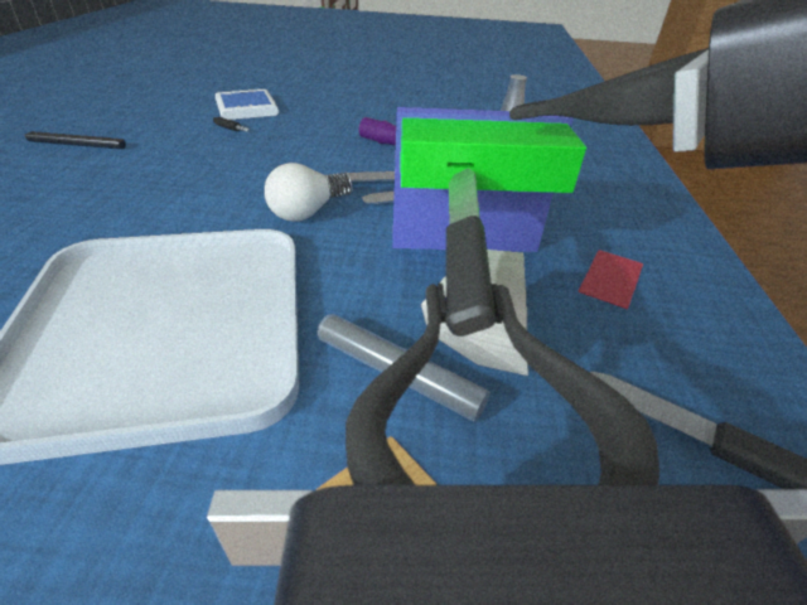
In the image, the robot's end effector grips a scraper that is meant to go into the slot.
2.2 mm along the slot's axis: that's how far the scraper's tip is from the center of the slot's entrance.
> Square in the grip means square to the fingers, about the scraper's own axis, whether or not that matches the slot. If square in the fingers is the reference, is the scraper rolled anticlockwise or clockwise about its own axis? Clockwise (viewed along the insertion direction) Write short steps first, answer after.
Across its tip, its midline runs from (454, 175) to (468, 168)
Square in the fingers, that would run from (453, 171) to (469, 172)
So it's rolled about 30° anticlockwise
So: anticlockwise
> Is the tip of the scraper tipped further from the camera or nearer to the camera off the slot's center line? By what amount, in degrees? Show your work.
If it were straight, the scraper would be seen about 26° from end-on
It's seen about 24° from end-on
Its back end leans 26 - 24 = 2° nearer to the camera, so its tip points further from the camera
So: 2° further
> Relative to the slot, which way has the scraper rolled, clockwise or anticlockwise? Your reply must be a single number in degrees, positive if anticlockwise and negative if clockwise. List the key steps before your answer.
Across its tip, its midline runs from (454, 175) to (468, 168)
Matched to the slot, that would run from (453, 171) to (469, 172)
So it's rolled about 31° anticlockwise
So: 31
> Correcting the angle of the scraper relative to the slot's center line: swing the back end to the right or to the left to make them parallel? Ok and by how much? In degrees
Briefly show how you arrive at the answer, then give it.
Tip at (461, 171)
50 mm back along its center line: (464, 223)
If it were straight, that would be at (475, 224)
The difference has a component of 9.8 px to the left
At about 2.45 px/mm, that's 9.8 / 2.45 = 4.0 mm
Its back end leans asin(4.0 / 50) = 5° that way, so its tip points to the right
So: 5° right
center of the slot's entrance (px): (461, 165)
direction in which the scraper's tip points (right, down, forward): [0.07, -0.63, 0.77]
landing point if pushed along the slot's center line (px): (460, 170)
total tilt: 5°
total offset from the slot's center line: 2.6 mm
